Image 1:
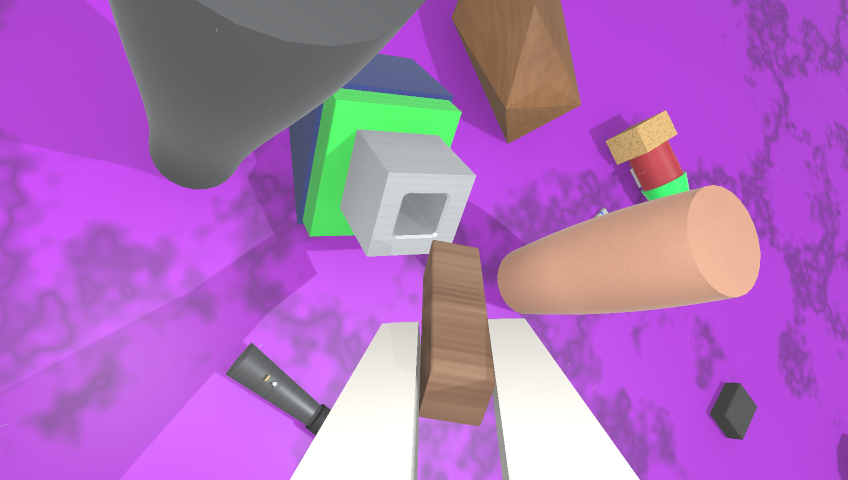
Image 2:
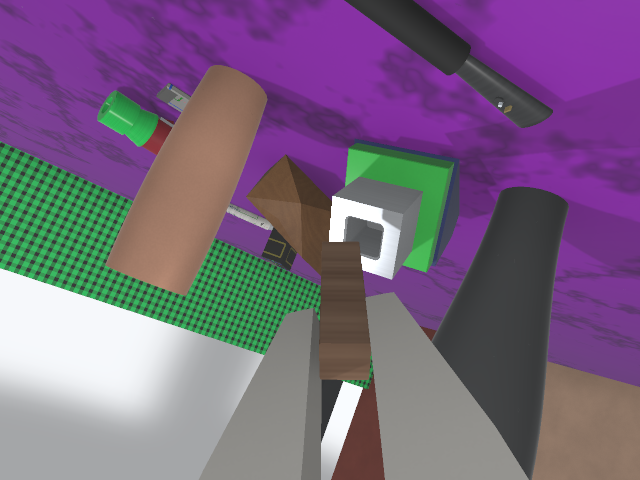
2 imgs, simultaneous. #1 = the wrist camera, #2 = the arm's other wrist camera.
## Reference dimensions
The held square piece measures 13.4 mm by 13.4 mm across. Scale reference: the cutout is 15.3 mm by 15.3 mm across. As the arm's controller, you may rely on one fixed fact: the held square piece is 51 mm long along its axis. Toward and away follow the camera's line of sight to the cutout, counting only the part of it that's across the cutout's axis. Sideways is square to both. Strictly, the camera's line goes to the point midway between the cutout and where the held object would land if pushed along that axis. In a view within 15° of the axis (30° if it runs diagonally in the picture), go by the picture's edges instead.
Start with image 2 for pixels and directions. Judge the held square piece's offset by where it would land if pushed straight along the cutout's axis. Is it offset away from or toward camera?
Toward
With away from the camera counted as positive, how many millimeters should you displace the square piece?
2 mm
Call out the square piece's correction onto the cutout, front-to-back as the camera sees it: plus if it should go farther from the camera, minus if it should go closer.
+2 mm
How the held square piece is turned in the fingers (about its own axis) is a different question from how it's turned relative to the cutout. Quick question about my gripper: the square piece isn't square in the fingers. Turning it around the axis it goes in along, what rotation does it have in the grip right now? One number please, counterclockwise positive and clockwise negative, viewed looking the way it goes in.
-15°
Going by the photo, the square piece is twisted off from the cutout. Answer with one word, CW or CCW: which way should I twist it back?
CW
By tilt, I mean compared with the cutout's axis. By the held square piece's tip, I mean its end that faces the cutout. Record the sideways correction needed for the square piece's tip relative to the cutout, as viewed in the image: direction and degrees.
Right, 23°
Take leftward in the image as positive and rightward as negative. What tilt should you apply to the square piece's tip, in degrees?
-23°
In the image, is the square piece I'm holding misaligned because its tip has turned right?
No
